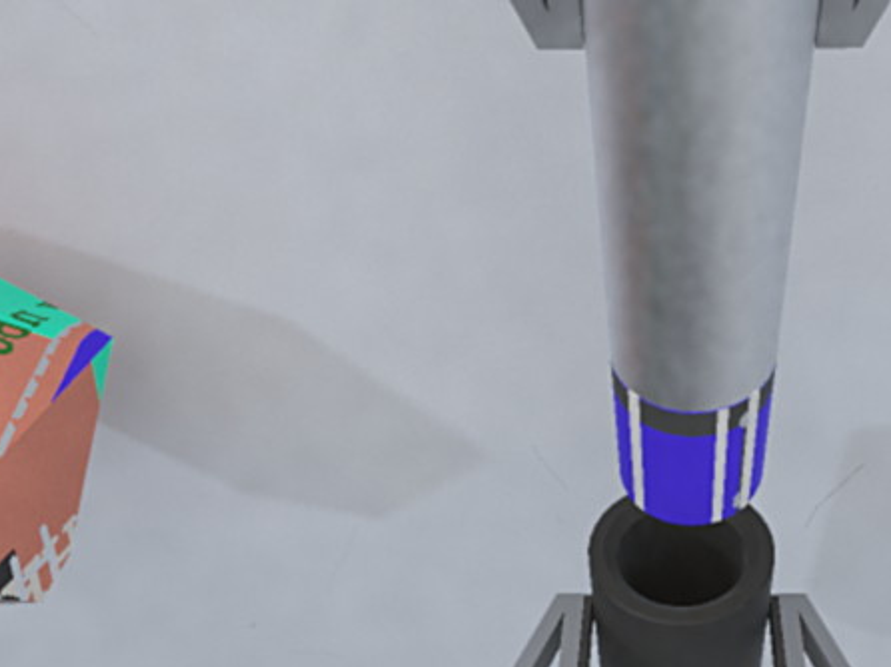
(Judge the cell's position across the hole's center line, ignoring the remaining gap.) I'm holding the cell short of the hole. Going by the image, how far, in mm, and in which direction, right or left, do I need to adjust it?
1 mm, left
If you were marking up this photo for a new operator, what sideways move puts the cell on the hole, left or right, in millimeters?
Left, 1 mm
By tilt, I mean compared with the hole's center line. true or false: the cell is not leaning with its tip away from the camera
false
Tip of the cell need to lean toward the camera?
Yes
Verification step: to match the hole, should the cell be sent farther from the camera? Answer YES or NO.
YES
